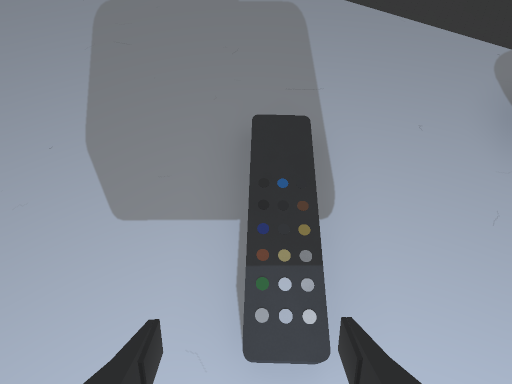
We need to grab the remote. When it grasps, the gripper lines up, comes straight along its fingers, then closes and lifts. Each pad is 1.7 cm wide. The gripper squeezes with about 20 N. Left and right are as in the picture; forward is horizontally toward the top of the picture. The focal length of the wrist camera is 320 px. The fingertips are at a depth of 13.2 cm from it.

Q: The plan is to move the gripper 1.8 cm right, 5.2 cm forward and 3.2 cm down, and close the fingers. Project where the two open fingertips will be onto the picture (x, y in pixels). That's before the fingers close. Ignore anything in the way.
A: (219, 245) and (344, 244)

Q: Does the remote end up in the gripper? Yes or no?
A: Yes

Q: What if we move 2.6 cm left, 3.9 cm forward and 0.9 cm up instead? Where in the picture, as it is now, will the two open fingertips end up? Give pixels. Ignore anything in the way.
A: (113, 237) and (275, 236)

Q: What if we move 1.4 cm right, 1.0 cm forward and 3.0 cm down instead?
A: (206, 323) and (350, 321)
